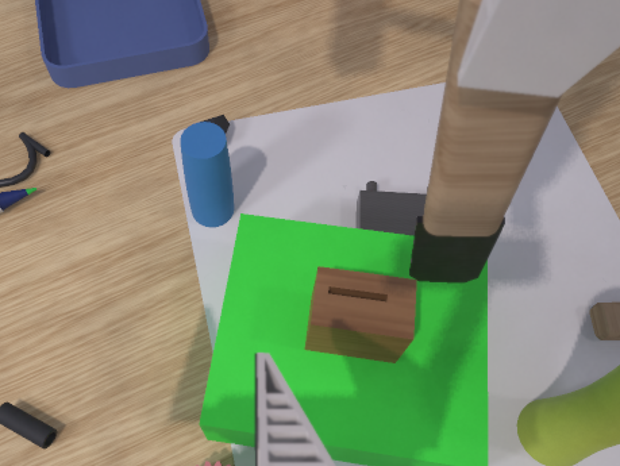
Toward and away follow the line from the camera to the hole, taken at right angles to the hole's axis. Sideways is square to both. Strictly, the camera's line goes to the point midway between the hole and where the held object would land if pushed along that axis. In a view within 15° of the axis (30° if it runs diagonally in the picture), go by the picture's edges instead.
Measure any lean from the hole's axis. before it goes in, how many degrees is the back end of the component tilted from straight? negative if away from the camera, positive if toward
+11.0°

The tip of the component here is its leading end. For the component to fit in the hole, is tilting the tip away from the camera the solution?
No

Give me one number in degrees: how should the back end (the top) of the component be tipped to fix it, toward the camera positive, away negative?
-11.0°

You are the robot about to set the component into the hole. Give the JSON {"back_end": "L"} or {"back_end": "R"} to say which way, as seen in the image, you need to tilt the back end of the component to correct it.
{"back_end": "R"}

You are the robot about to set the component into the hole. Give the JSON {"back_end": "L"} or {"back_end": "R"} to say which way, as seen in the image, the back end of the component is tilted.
{"back_end": "L"}

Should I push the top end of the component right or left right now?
Right

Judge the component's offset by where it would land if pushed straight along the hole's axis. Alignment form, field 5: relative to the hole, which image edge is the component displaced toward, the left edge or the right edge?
Right edge
